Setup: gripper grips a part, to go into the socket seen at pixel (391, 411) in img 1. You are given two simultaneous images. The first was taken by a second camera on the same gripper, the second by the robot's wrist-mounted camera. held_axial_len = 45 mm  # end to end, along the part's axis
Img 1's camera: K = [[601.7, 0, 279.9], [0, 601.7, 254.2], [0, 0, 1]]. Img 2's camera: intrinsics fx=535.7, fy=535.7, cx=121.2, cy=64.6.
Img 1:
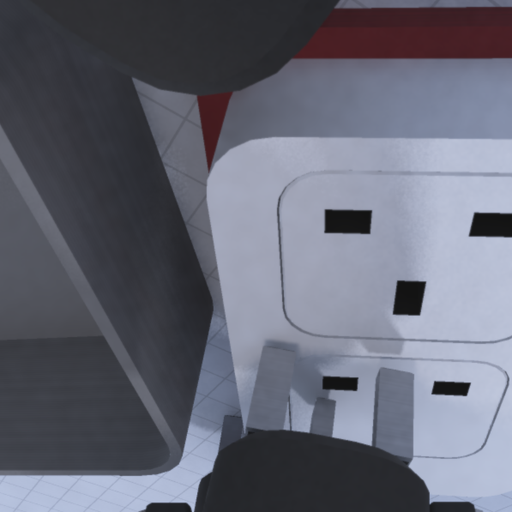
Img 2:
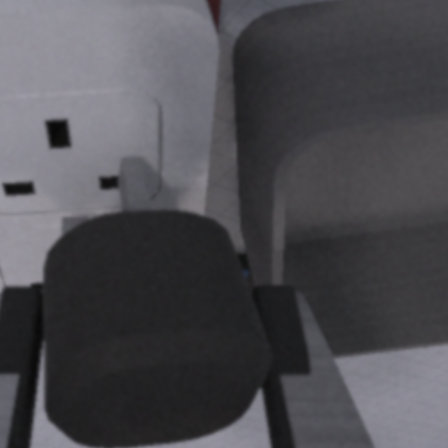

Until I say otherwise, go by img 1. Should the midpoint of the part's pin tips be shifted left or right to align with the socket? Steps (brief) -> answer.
Tip at (329, 388), socket at (391, 411)
Gap along the axis ≈ 2.0 mm
Pushed straight in, it lands at (329, 380)
Its miss has a component of 61.1 px left
Scale that way ≈ 4.87 px/mm
Offset = 61.1 / 4.87 = 12.5 mm
Final answer: Right
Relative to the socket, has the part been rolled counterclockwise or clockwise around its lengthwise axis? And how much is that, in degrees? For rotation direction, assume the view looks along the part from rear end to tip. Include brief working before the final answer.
Across its tip, its midline runs from (259, 375) to (399, 401)
Matched to the socket, that would run from (259, 380) to (401, 396)
So it's rolled about 8° clockwise
Final answer: 8 degrees clockwise
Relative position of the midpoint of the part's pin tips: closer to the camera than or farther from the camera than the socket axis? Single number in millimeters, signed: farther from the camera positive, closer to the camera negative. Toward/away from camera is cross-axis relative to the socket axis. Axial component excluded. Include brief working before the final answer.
Img 1: tip at (329, 388), socket at (391, 411)
Img 2: tip at (124, 191), socket at (62, 158)
Let g be the gap along the axis, d the offset away from img 1's camera, and s the offset to the right in img 1
s ≈ -12.5 mm
In img 1 it looks -4.6 mm out along the axis: 0.85 g + 0.52 d + 0.03 s = -4.6
In img 2 it looks 7.1 mm out along the axis: 0.75 g - 0.65 d + 0.13 s = 7.1
Solving: g = 1.9 mm, d = -11.2 mm
Final answer: -11.2
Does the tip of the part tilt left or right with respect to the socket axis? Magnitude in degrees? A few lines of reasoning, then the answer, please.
Tip at (329, 388)
20 mm back along its center line: (317, 487)
If it were straight, that would be at (326, 485)
The difference has a component of 9.2 px left
At about 5.66 px/mm, that's 9.2 / 5.66 = 1.6 mm
Its rear end leans asin(1.6 / 20) = 5° that way, so its tip points right
Final answer: 5 degrees right
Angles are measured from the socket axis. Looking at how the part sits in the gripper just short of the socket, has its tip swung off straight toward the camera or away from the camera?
Its tip has swung 3° toward the camera.
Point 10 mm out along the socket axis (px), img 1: (393, 455)
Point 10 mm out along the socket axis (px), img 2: (60, 195)
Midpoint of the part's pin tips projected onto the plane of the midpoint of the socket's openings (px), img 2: (124, 184)
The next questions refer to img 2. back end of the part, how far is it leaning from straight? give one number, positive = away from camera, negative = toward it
-3°
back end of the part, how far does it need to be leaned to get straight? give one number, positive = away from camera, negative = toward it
+3°
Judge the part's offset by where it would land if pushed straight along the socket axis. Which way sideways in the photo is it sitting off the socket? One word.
right
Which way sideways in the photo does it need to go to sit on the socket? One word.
left
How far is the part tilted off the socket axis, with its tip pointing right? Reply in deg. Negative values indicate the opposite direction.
-4
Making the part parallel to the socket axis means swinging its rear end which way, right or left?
Left
